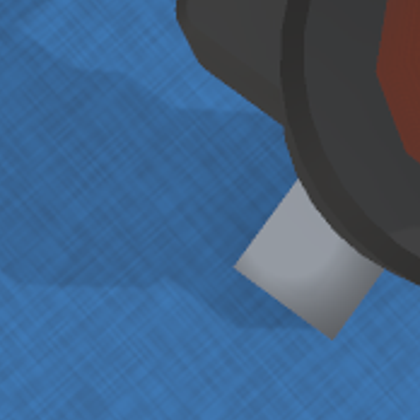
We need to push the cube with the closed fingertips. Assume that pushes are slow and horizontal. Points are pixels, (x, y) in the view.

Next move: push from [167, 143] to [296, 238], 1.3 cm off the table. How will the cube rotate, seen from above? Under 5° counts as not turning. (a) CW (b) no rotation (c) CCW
b

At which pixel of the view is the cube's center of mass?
[317, 252]
